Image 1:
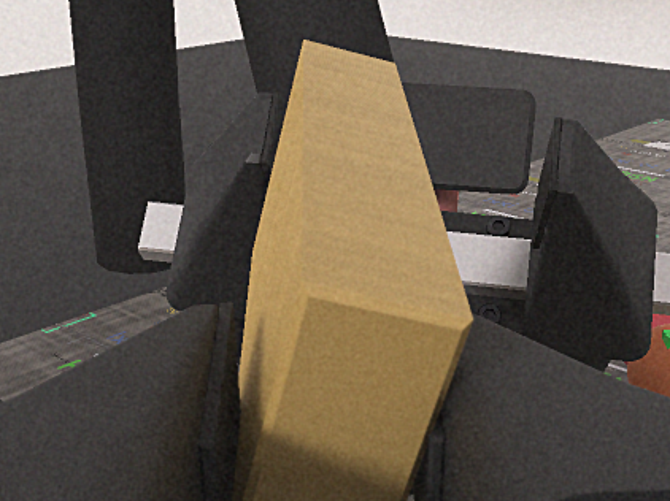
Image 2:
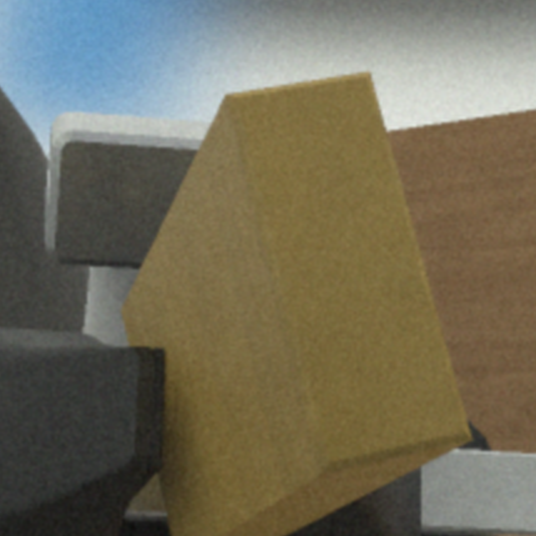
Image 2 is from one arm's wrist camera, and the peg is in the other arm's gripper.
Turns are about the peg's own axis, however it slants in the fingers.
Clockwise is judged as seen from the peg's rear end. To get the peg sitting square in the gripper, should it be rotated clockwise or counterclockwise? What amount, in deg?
counterclockwise, 15°
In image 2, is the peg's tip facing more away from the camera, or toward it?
toward
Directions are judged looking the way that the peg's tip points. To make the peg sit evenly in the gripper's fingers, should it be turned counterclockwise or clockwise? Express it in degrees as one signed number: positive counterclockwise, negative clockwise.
15
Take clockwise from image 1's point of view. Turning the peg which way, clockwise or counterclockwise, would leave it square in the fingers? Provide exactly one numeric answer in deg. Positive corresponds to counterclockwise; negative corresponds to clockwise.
15
